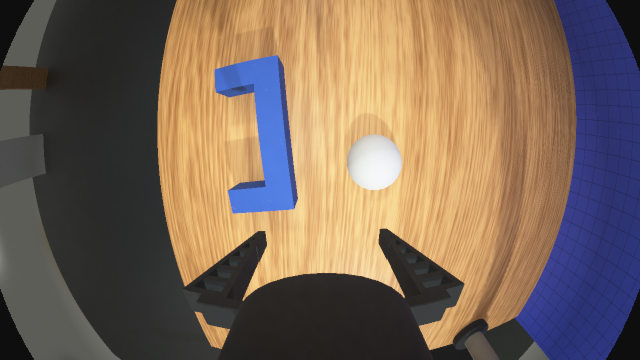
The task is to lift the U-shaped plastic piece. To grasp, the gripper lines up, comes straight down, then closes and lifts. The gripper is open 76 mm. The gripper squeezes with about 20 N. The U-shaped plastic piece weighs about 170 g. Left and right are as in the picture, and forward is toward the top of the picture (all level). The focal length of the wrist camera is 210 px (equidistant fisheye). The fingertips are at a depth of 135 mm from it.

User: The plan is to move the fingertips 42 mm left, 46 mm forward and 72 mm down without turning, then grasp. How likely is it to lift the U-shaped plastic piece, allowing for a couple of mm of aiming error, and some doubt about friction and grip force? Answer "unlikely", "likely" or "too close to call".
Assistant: likely

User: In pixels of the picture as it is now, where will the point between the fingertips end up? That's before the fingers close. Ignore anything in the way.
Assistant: (277, 156)

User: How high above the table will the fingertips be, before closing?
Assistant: 24 mm

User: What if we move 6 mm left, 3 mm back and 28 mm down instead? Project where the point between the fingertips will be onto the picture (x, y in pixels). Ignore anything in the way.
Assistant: (314, 225)

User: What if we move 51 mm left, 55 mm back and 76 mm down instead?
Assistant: (275, 248)

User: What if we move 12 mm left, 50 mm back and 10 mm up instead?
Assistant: (305, 302)
